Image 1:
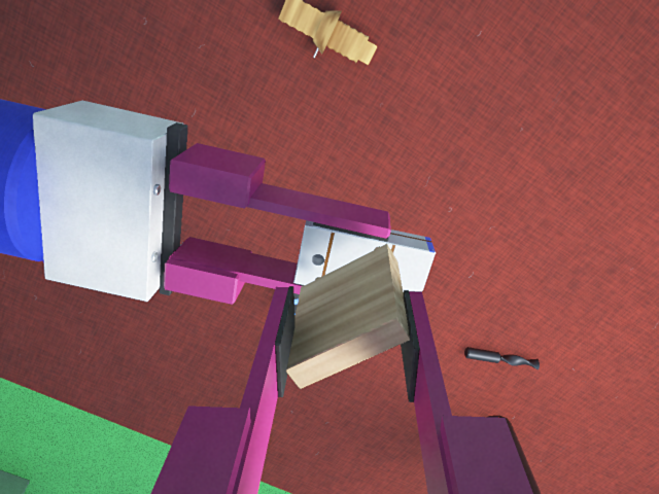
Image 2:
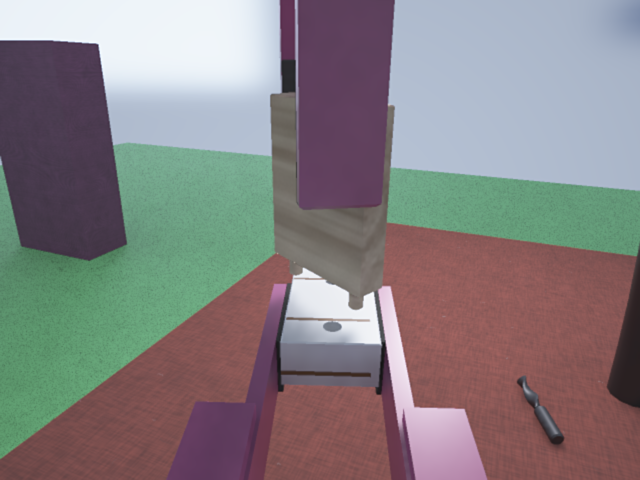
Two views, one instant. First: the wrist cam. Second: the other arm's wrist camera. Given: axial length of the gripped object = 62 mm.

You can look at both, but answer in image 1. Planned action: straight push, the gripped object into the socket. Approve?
No. Twist the gripped object 43 degrees clockwise, as seen from its tail end. Move the gripped object 0.8 mm to the right and 3.4 mm away from the viewer. Then slide it straight in.

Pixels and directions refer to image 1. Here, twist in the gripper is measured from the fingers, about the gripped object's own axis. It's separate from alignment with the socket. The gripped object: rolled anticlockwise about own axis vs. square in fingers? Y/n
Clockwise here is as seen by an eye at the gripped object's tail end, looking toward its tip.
yes

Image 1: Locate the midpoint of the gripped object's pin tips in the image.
(348, 265)

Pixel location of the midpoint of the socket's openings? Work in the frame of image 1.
(350, 266)

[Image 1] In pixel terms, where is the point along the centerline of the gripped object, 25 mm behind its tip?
(348, 295)

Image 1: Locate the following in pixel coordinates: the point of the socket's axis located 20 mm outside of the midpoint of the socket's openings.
(350, 288)

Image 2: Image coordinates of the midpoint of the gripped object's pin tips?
(323, 289)

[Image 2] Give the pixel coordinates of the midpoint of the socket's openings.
(332, 301)

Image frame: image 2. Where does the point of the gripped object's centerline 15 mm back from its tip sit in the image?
(324, 248)

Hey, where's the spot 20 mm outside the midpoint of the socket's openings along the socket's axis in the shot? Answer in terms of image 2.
(334, 249)

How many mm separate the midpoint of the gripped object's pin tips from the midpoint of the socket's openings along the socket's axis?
5.7 mm

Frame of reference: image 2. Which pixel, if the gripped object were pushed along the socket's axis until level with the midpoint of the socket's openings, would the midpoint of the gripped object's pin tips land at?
(323, 303)

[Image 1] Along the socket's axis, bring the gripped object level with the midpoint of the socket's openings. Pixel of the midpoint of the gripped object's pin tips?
(349, 260)

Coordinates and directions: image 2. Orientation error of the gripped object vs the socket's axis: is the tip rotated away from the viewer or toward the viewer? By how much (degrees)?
0 degrees
